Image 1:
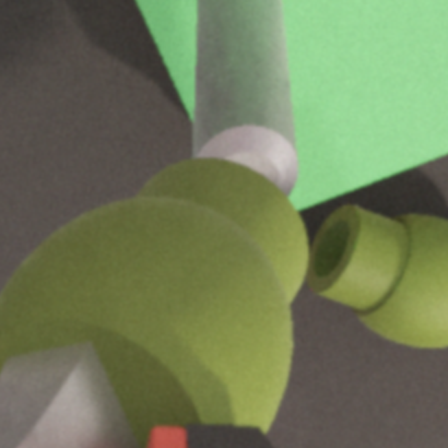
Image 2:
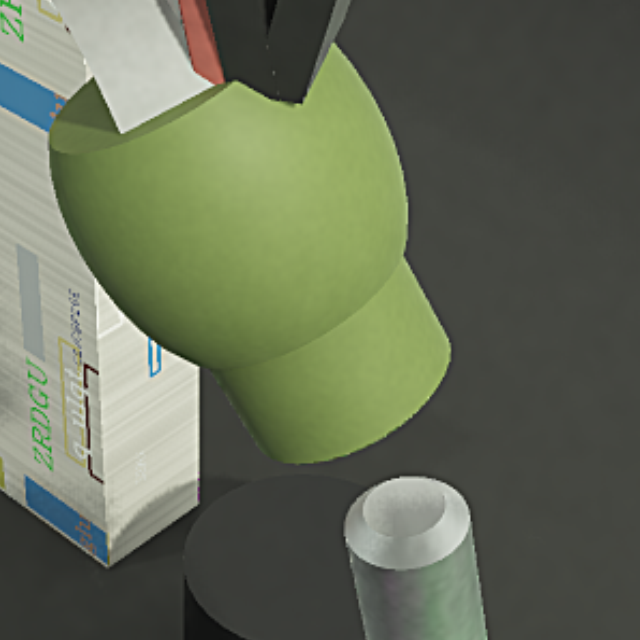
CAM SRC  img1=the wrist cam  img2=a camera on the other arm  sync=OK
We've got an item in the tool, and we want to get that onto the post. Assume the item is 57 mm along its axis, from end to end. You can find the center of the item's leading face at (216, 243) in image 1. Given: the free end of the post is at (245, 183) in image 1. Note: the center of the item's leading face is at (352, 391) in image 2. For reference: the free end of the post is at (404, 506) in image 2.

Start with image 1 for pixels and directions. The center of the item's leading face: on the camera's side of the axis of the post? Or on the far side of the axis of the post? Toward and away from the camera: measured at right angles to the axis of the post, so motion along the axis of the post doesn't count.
Camera's side
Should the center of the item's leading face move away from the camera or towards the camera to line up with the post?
Away
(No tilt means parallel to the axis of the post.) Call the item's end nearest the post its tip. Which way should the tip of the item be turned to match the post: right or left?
Left
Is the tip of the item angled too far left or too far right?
Too far right
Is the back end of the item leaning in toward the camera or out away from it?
toward
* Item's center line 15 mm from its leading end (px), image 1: (153, 333)
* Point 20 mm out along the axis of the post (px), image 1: (249, 308)
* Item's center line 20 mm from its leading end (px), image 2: (224, 171)
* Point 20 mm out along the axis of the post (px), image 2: (369, 306)
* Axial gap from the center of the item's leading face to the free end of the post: 0.0112 m
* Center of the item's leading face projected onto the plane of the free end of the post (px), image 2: (372, 498)
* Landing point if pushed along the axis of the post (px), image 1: (216, 178)
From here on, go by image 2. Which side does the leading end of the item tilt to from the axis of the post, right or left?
Right
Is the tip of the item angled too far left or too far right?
Too far right
